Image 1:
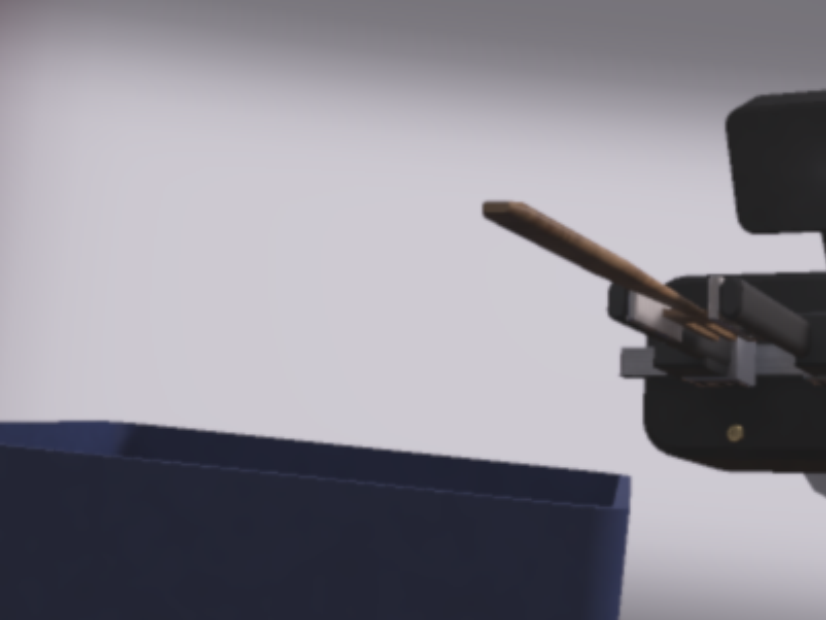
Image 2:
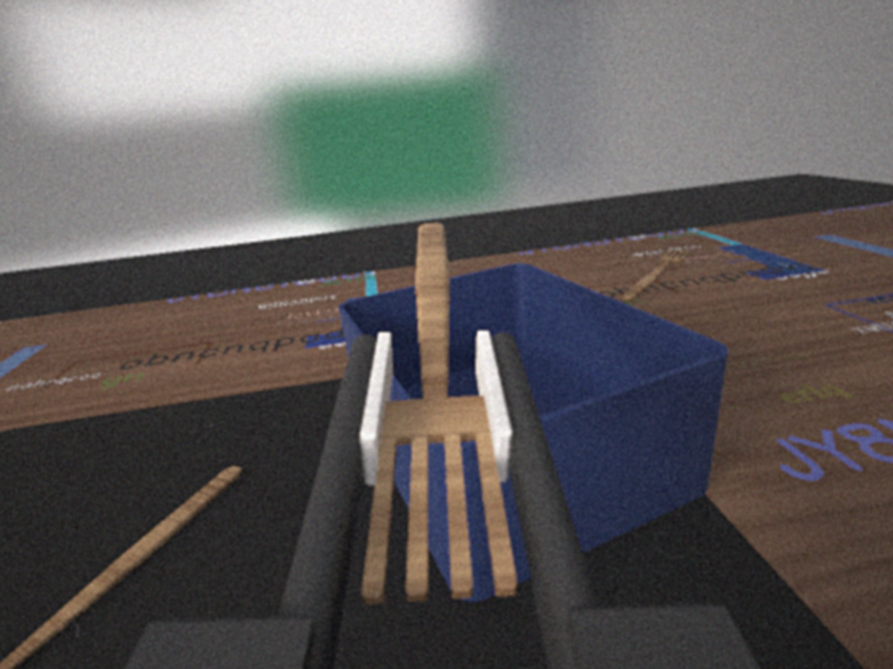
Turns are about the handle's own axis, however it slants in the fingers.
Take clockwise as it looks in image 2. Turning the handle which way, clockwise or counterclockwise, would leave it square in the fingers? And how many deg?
3° clockwise
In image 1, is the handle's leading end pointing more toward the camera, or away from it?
toward
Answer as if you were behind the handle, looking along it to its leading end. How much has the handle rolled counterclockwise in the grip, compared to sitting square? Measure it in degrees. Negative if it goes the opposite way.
3
